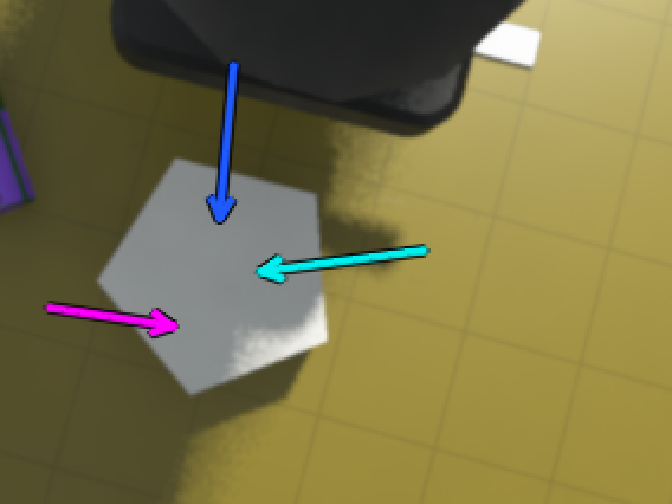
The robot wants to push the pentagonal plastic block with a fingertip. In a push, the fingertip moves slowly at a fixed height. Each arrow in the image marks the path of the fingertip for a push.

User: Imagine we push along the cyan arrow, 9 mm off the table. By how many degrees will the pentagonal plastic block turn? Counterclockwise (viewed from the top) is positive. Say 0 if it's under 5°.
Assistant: 0
